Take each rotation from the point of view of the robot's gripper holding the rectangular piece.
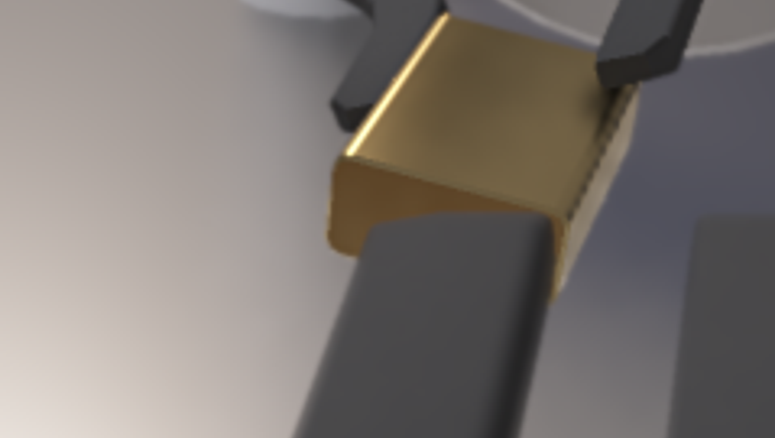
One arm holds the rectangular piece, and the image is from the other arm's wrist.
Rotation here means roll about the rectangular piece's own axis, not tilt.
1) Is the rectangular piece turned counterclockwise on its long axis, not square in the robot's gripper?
Yes
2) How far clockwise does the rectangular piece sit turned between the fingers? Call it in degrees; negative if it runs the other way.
-27
